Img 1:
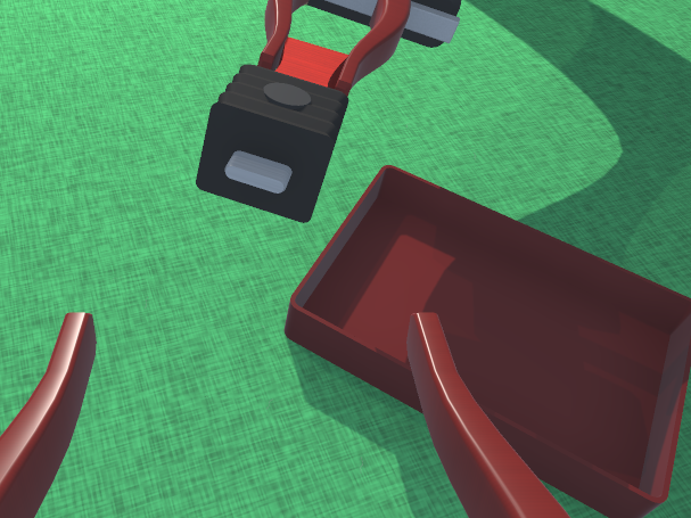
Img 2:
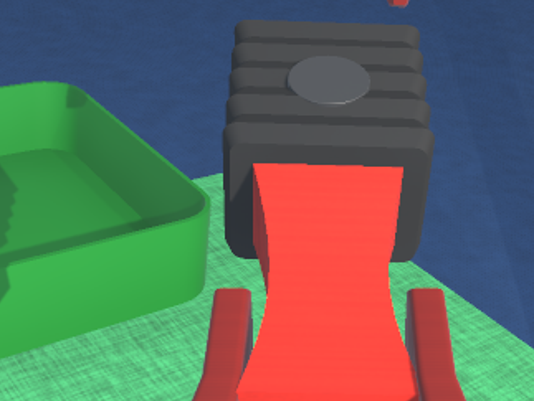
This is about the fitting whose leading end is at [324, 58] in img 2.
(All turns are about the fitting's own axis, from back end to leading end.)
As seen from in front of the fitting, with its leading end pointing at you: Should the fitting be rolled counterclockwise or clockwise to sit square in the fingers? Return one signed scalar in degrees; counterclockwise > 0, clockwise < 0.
-2.7
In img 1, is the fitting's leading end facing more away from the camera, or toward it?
Toward
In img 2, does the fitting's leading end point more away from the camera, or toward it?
Away
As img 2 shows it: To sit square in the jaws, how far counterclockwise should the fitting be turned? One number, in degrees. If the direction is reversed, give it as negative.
2.7
